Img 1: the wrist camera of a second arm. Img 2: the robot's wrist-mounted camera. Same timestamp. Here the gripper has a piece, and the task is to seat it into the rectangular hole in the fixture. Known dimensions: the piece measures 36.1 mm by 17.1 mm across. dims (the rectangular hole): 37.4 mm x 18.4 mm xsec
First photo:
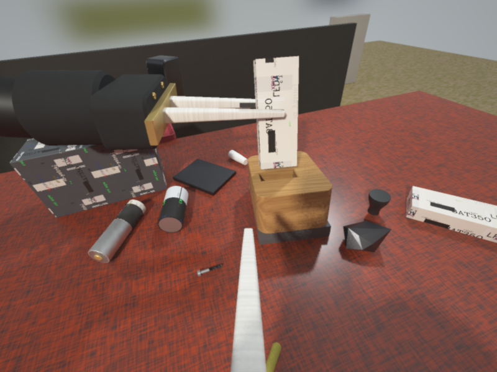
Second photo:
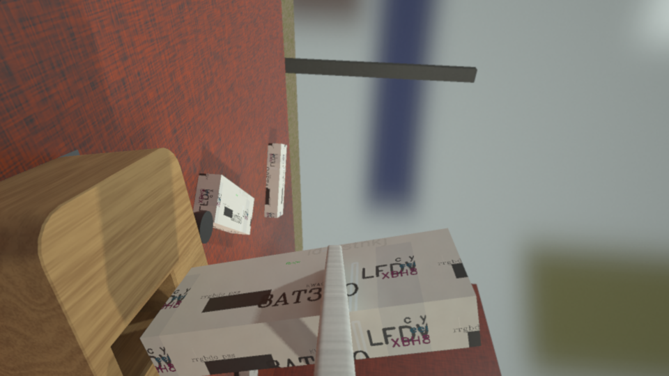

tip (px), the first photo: (277, 164)
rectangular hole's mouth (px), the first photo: (277, 174)
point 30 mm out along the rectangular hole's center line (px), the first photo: (277, 147)
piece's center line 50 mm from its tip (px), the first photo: (276, 114)
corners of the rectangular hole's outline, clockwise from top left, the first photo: (258, 172), (293, 168), (298, 176), (261, 180)
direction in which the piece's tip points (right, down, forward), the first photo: [0.07, 0.91, 0.42]
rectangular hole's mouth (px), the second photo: (154, 325)
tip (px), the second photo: (178, 318)
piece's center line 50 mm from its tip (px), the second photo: (317, 299)
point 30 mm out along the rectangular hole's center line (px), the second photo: (236, 323)
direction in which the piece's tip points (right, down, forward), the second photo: [-0.97, 0.17, 0.15]
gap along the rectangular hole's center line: 9.7 mm
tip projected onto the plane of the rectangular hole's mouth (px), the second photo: (152, 318)
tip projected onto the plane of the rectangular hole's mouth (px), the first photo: (277, 173)
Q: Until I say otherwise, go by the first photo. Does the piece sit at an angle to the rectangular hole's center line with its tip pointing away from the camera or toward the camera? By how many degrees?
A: toward, 6.2 degrees
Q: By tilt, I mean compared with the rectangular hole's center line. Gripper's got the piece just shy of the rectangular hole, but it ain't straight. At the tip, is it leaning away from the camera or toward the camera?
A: Toward
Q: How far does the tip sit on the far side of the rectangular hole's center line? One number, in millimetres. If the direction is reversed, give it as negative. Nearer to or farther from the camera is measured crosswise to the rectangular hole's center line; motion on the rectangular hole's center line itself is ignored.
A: 3.0
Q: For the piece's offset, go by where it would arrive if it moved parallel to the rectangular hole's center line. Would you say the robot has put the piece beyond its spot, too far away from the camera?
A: Yes
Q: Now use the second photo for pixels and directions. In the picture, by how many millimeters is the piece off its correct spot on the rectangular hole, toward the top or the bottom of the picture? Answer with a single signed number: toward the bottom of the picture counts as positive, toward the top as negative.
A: -2.3 mm
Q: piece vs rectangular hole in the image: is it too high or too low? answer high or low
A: high
